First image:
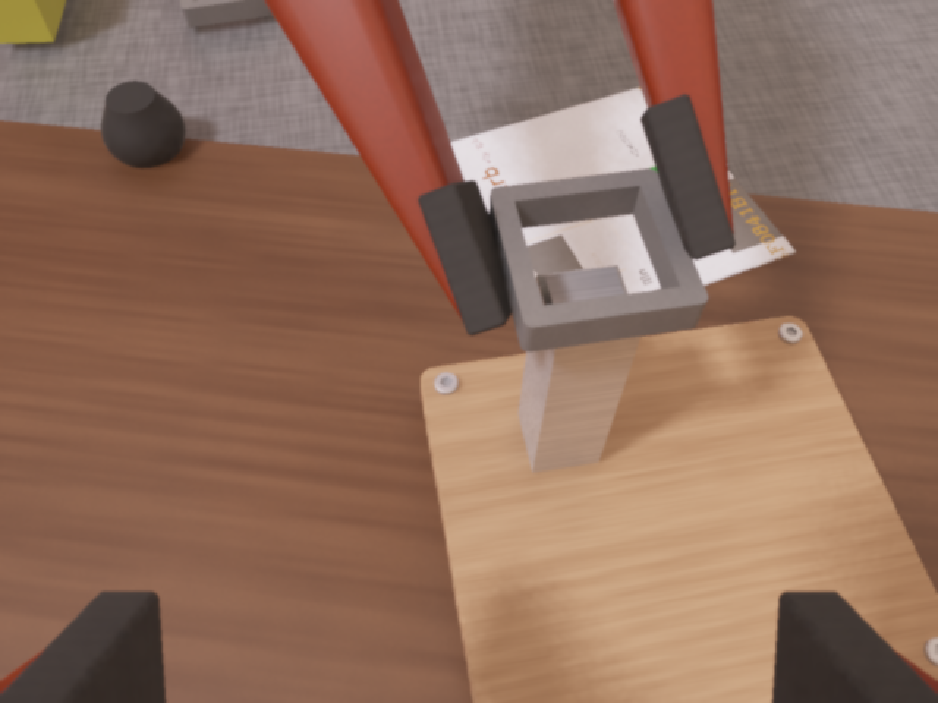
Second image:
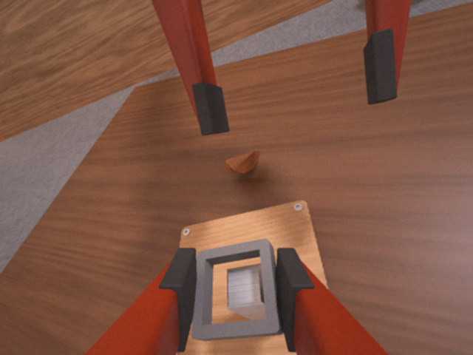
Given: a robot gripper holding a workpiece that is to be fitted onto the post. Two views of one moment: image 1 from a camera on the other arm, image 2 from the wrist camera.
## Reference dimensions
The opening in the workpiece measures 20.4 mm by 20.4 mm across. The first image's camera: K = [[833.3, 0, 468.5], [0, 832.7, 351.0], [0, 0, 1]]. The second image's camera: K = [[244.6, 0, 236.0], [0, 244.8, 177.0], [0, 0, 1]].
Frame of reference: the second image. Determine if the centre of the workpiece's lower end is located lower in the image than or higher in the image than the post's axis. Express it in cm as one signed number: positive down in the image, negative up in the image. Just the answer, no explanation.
0.3
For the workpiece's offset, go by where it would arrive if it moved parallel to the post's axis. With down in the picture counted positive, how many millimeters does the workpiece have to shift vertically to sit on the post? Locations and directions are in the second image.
-3 mm
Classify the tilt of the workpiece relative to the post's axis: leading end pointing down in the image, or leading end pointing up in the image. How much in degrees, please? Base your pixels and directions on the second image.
down, 0.1 degrees
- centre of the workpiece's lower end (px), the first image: (588, 270)
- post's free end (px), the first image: (589, 299)
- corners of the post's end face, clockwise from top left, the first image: (544, 275), (614, 266), (635, 324), (561, 335)
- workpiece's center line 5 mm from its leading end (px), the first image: (592, 250)
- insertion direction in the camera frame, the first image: [-0.02, 0.54, 0.84]
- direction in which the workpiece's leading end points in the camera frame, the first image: [-0.01, 0.54, 0.84]
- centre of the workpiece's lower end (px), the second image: (239, 290)
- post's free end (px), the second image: (243, 284)
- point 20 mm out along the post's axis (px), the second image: (220, 268)
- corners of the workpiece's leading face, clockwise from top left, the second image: (205, 257), (273, 245), (285, 334), (201, 341)
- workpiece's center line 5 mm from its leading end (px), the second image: (234, 286)
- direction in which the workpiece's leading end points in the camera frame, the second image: [0.37, 0.57, 0.73]
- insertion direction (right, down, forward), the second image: [0.37, 0.57, 0.73]
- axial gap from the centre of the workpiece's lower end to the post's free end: 0.4 cm
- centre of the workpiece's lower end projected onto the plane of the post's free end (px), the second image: (243, 293)
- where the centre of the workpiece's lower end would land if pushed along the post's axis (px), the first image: (585, 286)
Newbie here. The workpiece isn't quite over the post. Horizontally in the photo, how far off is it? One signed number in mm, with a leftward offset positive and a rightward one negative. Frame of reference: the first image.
+1 mm
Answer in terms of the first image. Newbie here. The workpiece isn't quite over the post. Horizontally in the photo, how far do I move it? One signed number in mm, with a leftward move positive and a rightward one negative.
-1 mm
